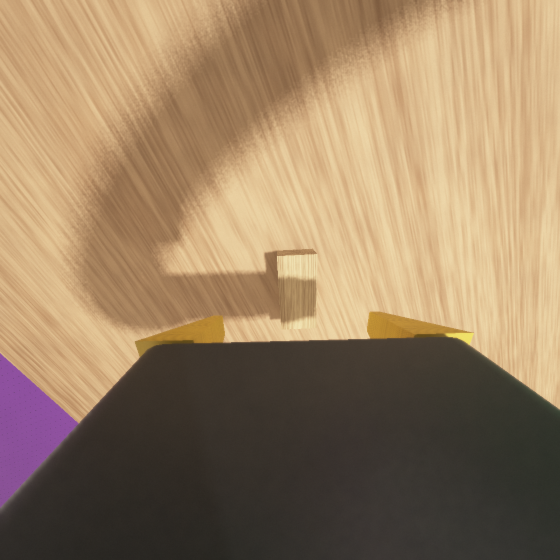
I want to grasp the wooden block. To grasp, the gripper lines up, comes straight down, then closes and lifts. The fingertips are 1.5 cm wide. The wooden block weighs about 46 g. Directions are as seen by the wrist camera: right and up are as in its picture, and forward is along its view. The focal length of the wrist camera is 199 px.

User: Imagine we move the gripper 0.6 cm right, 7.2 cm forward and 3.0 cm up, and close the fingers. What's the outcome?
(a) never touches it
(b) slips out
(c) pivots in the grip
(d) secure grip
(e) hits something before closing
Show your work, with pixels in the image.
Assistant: Open fingertips: (249, 280) and (343, 278)
Their height above the table: 0.9 cm
Way in: clear.
The fingers overlap it by 1.7 cm from their tips.
Width at the pads: 3.7 cm
Once gripped, the pads press on it head-on.
Weight: about 46 g
Center of mass: (296, 289), 0.9 cm horizontally from the middle of where it's gripped
The pads can hold that.
Answer: d

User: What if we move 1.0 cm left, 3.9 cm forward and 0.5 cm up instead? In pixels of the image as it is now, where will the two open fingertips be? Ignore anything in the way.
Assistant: (224, 309) and (336, 306)

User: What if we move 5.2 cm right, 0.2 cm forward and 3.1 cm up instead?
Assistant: (299, 280) and (441, 276)

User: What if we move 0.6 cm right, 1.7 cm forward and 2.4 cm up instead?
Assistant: (237, 289) and (365, 285)

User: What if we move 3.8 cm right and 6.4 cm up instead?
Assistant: (278, 232) and (422, 228)

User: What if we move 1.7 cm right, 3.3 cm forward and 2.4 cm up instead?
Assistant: (254, 288) and (370, 285)

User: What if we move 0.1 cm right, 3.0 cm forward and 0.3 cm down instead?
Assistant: (235, 320) and (353, 317)

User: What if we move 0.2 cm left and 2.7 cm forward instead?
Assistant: (230, 317) and (351, 314)

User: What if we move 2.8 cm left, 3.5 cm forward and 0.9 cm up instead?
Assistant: (203, 305) and (318, 302)
